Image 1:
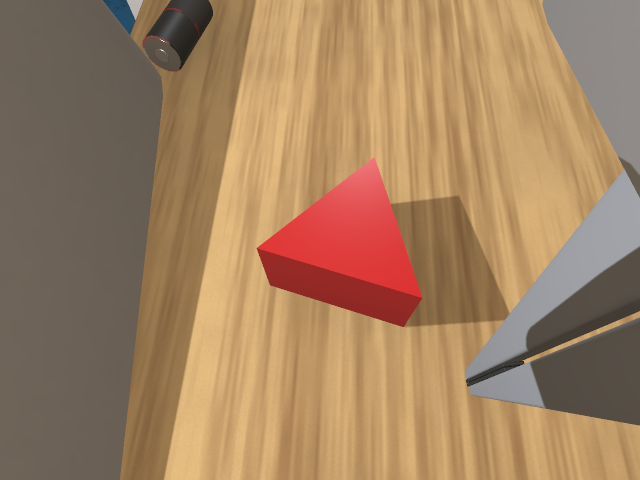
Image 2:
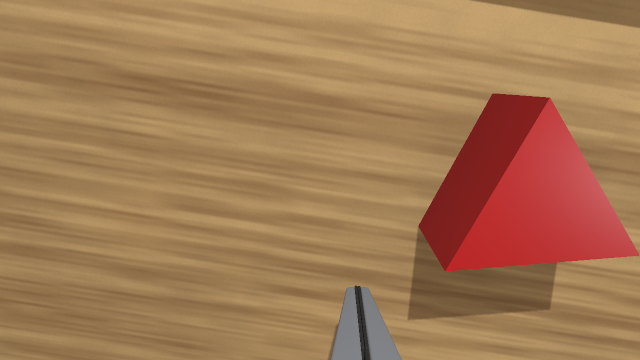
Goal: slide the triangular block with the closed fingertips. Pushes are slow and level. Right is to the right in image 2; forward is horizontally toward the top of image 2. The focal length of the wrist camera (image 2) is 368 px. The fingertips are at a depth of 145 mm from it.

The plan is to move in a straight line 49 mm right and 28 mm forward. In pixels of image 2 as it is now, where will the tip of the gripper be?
[491, 228]

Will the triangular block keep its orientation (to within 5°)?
No.

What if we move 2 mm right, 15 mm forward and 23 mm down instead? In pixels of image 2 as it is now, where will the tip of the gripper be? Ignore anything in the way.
[360, 235]
